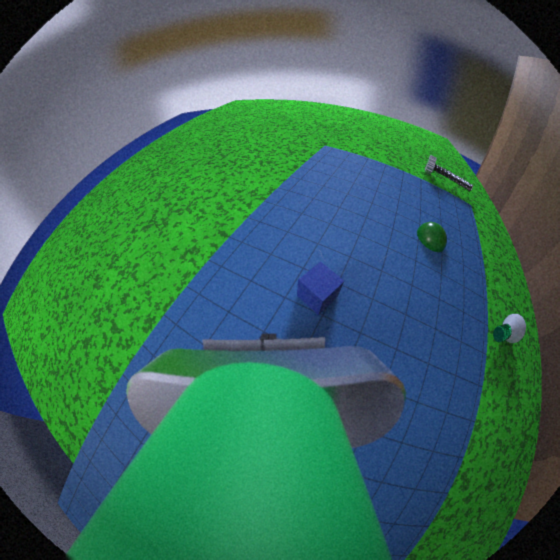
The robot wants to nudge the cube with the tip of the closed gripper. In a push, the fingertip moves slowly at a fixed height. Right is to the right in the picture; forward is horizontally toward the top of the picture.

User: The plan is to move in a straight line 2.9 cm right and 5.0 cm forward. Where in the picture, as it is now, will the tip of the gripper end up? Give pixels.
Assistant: (306, 283)

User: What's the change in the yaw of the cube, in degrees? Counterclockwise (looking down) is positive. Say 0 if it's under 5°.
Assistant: -23

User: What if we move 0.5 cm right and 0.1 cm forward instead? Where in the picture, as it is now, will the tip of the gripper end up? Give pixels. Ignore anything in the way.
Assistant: (276, 342)
